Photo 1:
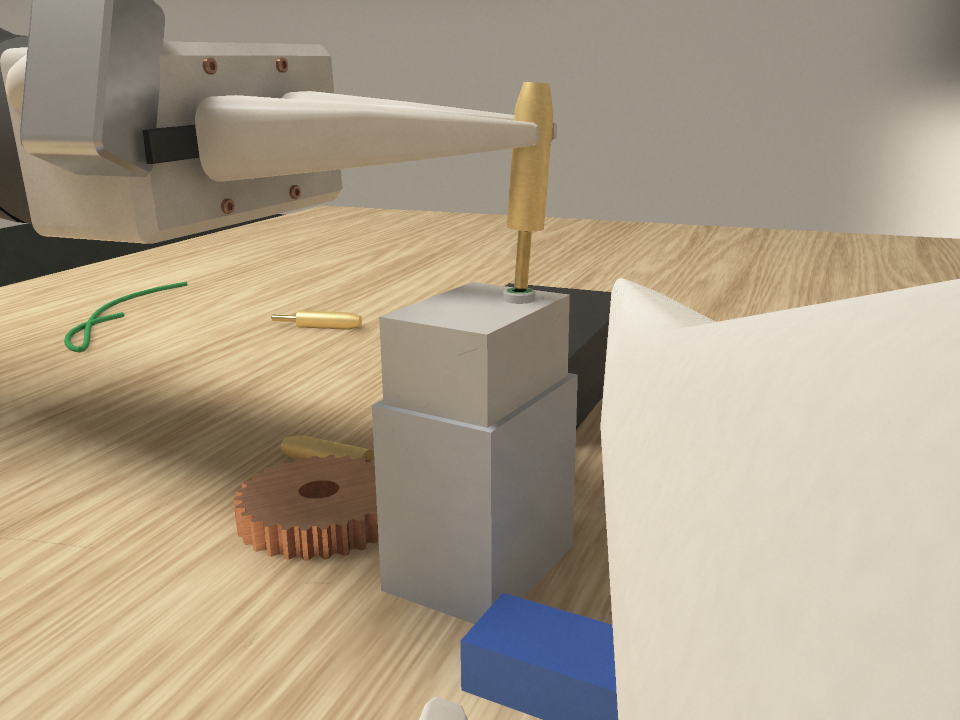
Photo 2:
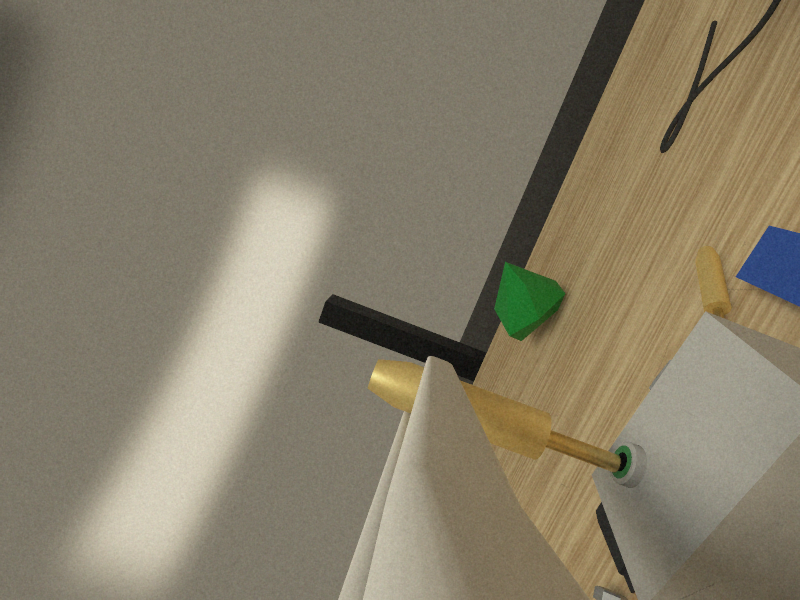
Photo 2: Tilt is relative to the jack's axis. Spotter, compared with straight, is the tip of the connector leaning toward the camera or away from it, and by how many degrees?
Toward the camera, 3.9°
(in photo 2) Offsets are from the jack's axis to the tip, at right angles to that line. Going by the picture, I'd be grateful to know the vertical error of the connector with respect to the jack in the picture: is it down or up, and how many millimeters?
Down, 0.8 mm
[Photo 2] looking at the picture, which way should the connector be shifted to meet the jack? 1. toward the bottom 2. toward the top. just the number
2
